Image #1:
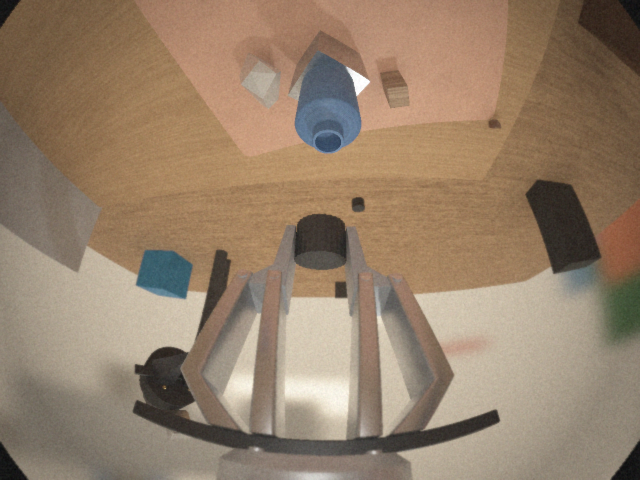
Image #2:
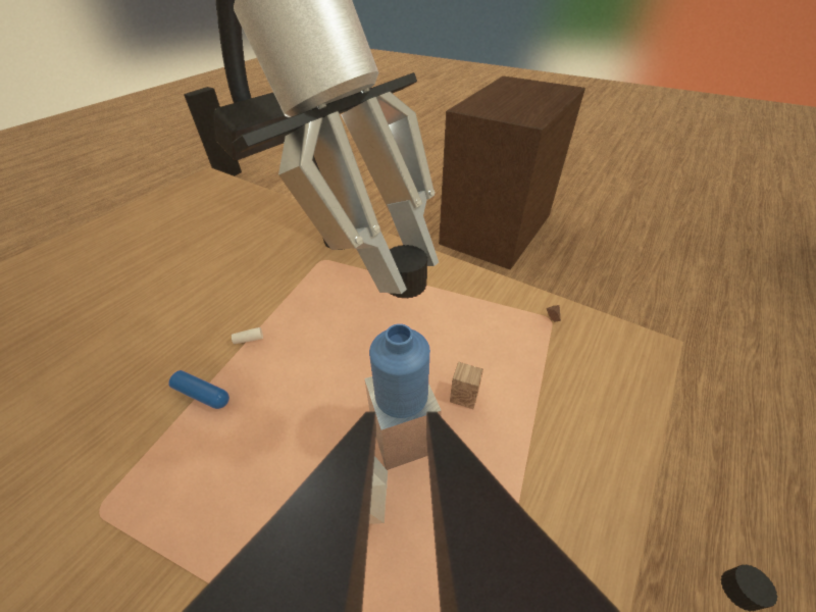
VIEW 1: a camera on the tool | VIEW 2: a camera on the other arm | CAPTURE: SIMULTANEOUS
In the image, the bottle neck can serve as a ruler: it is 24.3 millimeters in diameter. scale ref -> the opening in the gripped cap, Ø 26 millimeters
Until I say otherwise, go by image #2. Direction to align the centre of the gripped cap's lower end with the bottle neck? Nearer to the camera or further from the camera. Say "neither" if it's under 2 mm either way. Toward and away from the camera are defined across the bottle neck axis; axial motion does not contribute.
Further

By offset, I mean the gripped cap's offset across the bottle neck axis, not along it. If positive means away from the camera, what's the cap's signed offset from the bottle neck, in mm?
-11 mm

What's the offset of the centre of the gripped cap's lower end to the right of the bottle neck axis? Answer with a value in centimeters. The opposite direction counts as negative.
0.6

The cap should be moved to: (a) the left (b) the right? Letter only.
a
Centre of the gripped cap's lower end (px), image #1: [321, 226]
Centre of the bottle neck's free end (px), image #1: [328, 142]
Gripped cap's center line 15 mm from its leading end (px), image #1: [320, 248]
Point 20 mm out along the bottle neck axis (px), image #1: [328, 160]
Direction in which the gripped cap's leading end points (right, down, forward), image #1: [0.02, -0.88, 0.47]
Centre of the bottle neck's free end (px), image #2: [399, 333]
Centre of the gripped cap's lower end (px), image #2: [405, 283]
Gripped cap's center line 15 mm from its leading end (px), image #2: [405, 267]
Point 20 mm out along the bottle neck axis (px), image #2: [398, 317]
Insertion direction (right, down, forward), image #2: [0.02, 0.71, 0.70]
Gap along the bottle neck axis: 6.7 cm
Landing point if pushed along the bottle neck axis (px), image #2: [406, 343]
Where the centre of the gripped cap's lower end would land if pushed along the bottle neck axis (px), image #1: [322, 153]

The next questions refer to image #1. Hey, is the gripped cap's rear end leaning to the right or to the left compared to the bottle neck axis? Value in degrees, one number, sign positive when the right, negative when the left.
0
